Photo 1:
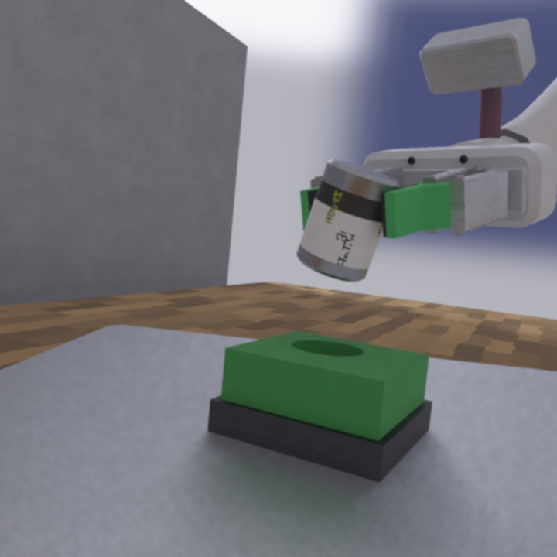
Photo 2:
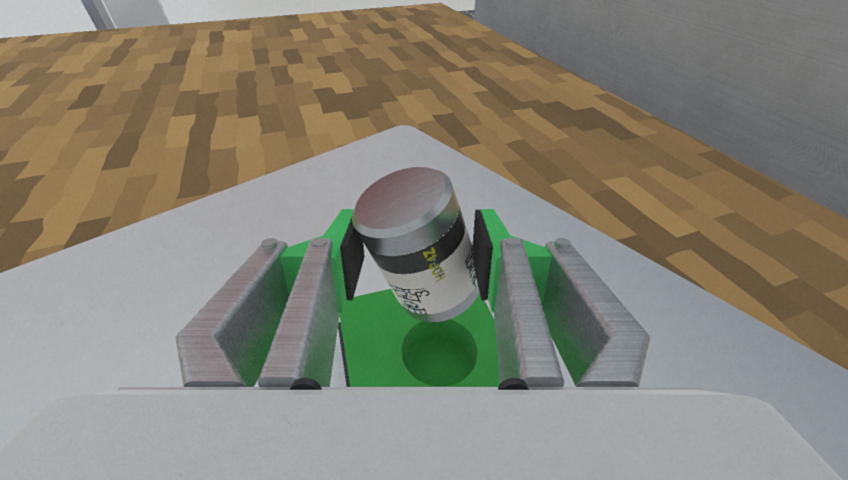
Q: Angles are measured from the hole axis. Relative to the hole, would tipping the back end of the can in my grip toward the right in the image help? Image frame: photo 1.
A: No
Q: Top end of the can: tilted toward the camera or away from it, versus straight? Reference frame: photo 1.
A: Toward
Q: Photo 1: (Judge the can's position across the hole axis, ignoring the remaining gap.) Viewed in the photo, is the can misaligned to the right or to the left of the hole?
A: Left
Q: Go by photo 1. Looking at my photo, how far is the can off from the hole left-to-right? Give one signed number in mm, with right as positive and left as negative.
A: -3 mm
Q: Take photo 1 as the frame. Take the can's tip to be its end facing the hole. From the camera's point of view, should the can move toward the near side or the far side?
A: Toward the far side.
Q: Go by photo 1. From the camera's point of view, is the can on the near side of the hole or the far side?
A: The near side.
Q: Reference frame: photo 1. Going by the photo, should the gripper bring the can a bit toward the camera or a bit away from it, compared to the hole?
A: A bit away from the camera, 5 mm.
